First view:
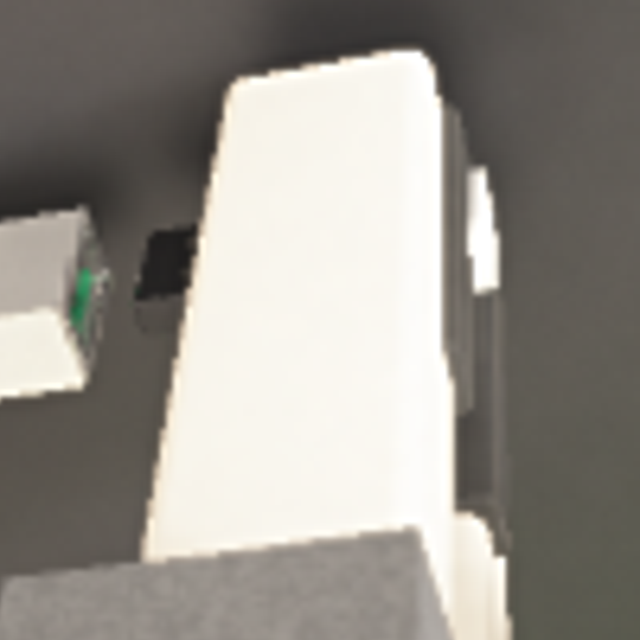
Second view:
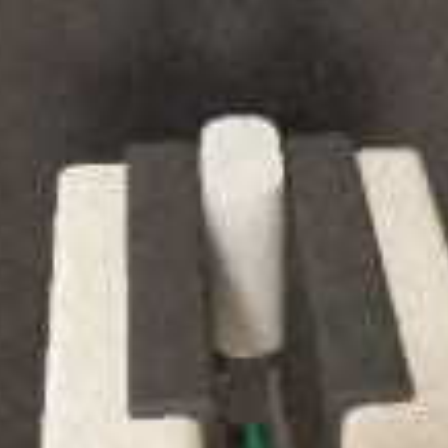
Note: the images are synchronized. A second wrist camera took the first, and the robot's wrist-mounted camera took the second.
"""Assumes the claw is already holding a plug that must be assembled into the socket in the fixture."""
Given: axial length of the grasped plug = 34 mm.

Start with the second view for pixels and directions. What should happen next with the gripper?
It's lined up and straight, so guide it straight in.
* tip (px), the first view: (146, 284)
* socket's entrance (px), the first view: (87, 294)
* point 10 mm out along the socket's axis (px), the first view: (182, 279)
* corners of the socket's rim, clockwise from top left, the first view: (90, 239), (104, 277), (85, 351), (69, 312)
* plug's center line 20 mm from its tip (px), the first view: (341, 251)
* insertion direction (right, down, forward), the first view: [-0.98, 0.15, 0.12]
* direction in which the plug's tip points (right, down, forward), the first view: [-0.98, 0.16, 0.13]
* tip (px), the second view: (245, 386)
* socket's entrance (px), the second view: (245, 423)
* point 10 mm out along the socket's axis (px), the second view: (244, 364)
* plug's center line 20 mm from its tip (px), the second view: (243, 258)
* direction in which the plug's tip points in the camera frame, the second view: [0.02, 0.84, 0.54]
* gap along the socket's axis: 6.2 mm
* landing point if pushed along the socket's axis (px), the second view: (245, 422)
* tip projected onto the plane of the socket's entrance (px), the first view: (88, 293)
